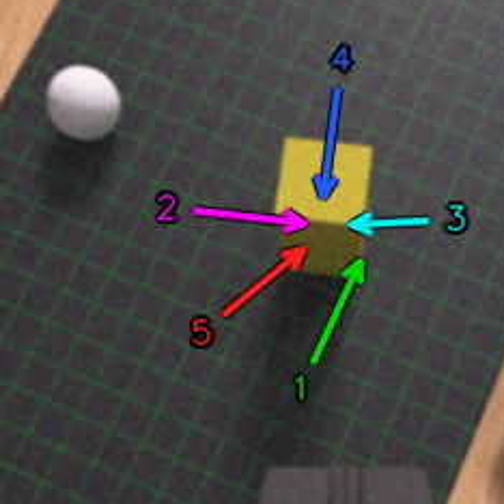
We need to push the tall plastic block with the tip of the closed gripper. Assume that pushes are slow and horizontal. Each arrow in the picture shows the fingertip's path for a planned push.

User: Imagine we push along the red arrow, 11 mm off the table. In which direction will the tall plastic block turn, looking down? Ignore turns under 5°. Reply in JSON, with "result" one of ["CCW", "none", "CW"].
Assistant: {"result": "none"}
